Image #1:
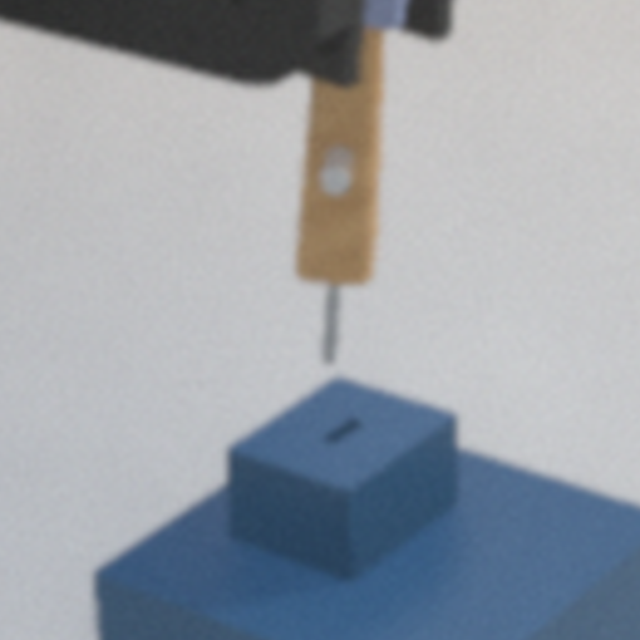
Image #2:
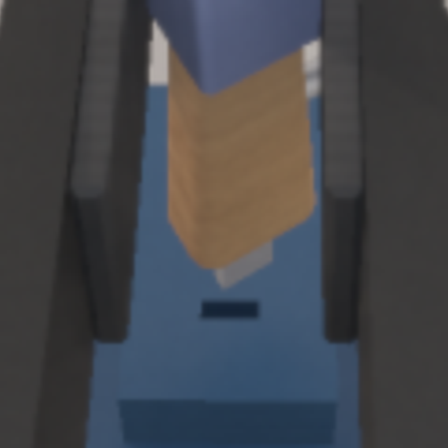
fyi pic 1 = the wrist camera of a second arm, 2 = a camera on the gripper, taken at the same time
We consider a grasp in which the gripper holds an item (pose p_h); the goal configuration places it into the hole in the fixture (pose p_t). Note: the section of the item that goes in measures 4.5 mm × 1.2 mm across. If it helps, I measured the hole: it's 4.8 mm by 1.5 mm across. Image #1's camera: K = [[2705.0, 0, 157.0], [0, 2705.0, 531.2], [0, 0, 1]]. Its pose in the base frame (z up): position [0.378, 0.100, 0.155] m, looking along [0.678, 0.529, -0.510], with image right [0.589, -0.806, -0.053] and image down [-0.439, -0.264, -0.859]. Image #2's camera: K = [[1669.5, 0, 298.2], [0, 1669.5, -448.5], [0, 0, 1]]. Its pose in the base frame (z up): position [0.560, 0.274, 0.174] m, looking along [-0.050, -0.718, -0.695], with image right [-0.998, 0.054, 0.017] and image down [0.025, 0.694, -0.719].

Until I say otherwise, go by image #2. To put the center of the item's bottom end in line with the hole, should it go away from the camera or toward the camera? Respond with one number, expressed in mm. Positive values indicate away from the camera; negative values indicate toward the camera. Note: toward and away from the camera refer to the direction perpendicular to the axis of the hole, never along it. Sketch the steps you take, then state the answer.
Image #2: leading end at (244, 269), hole at (230, 309)
Image #1: leading end at (330, 351), hole at (343, 431)
Let g be the gap along the axis, d the offset away from image #2's camera, and s the offset to the right in image #2
s ≈ 1.2 mm
In image #2 it looks 2.8 mm out along the axis: 0.37 g + 0.93 d - 0.01 s = 2.8
In image #1 it looks 7.1 mm out along the axis: 0.88 g - 0.27 d - 0.4 s = 7.1
Solving: g = 8.5 mm, d = -0.4 mm
Answer: 0.4
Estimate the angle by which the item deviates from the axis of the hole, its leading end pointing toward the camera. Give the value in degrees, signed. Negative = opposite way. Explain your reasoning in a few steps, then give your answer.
If it were straight, the item would be seen about 23° from end-on
It's seen about 27° from end-on
Its rear end leans 27 - 23 = 4° away from the camera, so its leading end points toward the camera
Answer: 4
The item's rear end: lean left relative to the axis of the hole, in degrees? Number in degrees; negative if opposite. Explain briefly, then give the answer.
Leading end at (244, 269)
30 mm back along its center line: (235, 41)
If it were straight, that would be at (241, 74)
The difference has a component of 6.0 px left
At about 15.33 px/mm, that's 6.0 / 15.33 = 0.4 mm
Its rear end leans asin(0.4 / 30) = 1° that way, so its leading end points right
Answer: 1
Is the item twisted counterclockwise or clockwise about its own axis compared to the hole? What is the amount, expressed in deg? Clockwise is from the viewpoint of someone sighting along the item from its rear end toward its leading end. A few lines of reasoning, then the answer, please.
Across its leading end, its midline runs from (219, 284) to (269, 255)
Matched to the hole, that would run from (215, 269) to (273, 269)
So it's rolled about 32° counterclockwise
Answer: Counterclockwise, 32 degrees
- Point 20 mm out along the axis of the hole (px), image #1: (338, 231)
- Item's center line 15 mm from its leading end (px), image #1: (339, 200)
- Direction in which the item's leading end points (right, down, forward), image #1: [-0.02, 0.84, 0.54]
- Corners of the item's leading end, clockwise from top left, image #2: (215, 278), (265, 249), (273, 261), (223, 290)
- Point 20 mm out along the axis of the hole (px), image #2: (227, 198)
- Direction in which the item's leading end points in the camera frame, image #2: [0.00, 0.77, 0.63]
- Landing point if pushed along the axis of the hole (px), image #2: (245, 314)
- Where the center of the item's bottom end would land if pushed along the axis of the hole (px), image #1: (332, 435)
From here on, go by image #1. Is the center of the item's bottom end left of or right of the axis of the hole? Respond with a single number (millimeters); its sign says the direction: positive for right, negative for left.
-1.0
